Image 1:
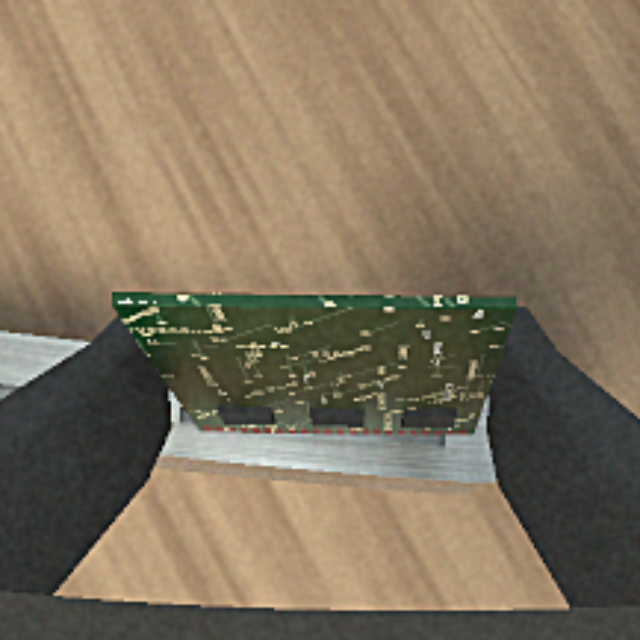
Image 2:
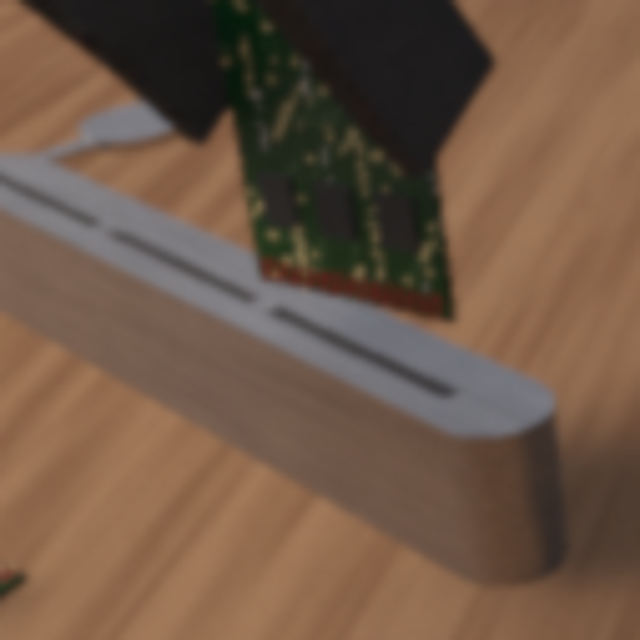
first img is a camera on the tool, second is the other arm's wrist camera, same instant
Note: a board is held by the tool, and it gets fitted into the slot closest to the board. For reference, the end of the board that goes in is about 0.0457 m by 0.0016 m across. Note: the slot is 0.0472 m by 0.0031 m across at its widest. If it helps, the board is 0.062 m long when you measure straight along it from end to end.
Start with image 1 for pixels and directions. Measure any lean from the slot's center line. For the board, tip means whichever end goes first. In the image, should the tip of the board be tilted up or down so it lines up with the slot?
up
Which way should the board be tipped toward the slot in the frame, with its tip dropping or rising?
rising
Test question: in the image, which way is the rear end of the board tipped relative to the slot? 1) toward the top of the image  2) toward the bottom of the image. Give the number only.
1
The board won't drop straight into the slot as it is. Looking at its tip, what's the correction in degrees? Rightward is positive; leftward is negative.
-6°
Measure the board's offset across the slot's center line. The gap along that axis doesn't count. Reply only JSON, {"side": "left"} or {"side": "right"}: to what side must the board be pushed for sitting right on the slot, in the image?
{"side": "left"}
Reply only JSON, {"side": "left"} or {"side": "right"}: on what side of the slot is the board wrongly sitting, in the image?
{"side": "right"}
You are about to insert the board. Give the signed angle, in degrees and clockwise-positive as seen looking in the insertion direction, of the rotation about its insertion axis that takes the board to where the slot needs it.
+3°
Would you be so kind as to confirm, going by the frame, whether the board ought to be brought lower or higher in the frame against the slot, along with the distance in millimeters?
Higher, 1.9 mm
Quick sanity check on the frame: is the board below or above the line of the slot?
Below
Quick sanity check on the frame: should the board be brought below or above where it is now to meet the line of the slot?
Above
